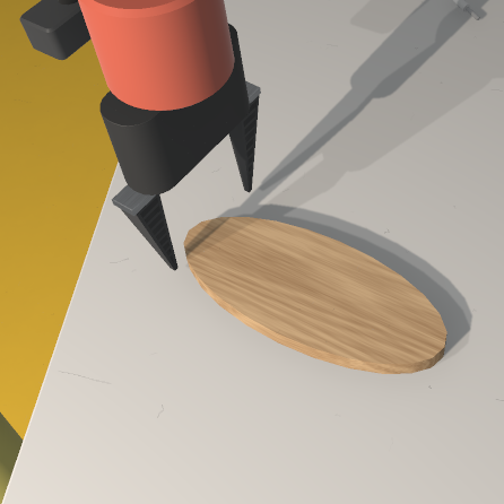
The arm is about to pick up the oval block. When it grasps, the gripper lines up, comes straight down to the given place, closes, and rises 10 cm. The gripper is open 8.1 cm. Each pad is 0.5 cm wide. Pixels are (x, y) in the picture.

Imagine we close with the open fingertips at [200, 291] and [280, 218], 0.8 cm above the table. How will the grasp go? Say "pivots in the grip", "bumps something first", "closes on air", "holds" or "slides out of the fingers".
holds
